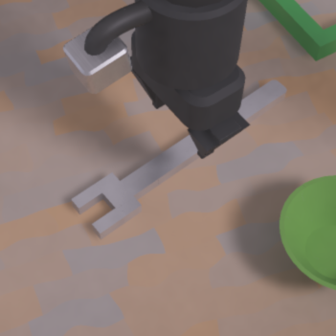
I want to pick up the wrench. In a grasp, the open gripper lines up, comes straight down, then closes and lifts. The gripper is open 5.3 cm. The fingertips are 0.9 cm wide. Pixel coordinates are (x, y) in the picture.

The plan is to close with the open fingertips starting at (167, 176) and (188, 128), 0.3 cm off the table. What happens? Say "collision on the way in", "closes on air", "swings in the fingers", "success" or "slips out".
collision on the way in
